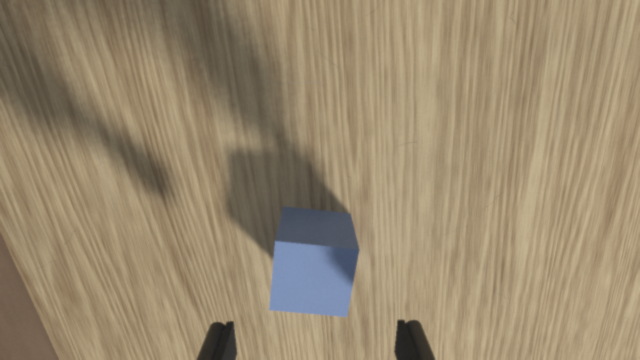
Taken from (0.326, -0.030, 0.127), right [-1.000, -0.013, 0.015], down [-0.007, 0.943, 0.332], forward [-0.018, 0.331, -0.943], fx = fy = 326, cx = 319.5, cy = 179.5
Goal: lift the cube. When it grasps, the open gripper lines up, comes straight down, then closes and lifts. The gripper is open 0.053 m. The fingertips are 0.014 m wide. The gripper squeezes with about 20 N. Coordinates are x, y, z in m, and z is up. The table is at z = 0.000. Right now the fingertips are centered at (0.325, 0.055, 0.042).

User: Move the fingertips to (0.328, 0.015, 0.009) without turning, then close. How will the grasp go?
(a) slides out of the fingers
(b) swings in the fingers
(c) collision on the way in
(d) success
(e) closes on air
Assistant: e

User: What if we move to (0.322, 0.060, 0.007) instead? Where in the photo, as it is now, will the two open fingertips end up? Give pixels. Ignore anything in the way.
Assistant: (262, 283) and (382, 282)

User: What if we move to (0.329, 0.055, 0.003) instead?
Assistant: (247, 267) and (366, 266)

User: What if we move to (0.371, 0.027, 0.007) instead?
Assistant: (137, 215) and (268, 214)

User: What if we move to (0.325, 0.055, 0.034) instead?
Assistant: (241, 319) and (390, 317)

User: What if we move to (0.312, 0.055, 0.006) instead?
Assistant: (284, 271) and (404, 270)

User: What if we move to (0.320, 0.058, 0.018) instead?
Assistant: (262, 295) and (393, 294)
